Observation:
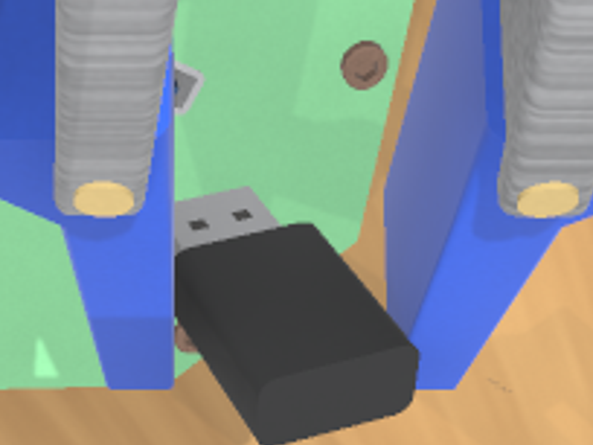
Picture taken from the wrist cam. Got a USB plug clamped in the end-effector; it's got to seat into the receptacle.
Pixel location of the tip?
(201, 212)
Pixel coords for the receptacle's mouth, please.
(149, 76)
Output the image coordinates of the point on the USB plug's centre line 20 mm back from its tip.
(271, 307)
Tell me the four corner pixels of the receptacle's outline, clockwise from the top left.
(116, 41), (198, 78), (181, 109), (99, 74)
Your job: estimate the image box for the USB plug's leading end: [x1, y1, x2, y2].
[152, 184, 249, 239]
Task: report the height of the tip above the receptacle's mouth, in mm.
32
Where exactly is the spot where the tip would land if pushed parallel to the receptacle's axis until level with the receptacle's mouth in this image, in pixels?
(154, 78)
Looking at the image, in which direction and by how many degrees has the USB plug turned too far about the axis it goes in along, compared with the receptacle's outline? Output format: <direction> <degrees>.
counterclockwise 29
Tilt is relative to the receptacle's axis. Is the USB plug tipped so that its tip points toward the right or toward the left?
Its tip points toward the left.
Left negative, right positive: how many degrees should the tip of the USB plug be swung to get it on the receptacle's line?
11°
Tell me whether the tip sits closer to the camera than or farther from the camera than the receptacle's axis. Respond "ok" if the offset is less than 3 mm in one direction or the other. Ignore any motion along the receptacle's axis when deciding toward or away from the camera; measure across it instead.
ok
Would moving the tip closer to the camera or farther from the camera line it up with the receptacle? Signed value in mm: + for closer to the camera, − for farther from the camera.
1
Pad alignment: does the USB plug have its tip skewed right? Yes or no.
no
